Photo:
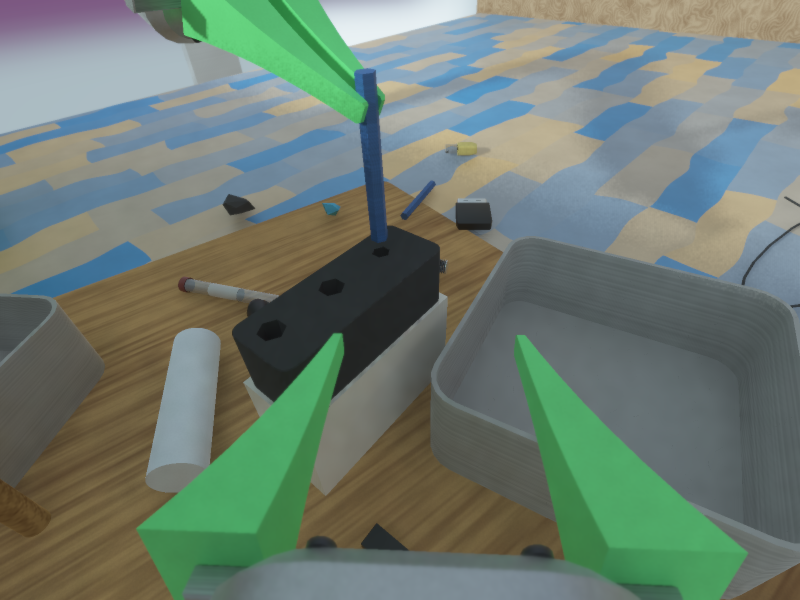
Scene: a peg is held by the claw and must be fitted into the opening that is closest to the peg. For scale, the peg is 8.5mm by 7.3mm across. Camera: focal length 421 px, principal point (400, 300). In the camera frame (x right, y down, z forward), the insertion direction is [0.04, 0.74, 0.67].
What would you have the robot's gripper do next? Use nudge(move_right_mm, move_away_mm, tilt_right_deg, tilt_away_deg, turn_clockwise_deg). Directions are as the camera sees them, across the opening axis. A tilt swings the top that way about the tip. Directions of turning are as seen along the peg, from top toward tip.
nudge(0.1, -0.1, 0, 0, 0)
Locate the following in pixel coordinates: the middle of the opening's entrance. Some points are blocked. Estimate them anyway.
(380, 251)
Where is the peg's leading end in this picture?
(379, 238)
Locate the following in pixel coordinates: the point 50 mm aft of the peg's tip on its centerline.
(370, 135)
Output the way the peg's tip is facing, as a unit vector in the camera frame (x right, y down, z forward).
[0.04, 0.74, 0.67]
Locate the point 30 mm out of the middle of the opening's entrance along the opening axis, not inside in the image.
(376, 197)
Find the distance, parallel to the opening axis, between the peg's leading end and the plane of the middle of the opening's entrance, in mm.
8.1 mm
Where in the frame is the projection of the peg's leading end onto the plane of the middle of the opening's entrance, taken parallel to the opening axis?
(380, 251)
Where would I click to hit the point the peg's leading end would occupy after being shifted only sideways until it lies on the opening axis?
(379, 238)
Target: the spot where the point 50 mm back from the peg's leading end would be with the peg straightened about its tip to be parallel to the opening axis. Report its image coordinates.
(370, 135)
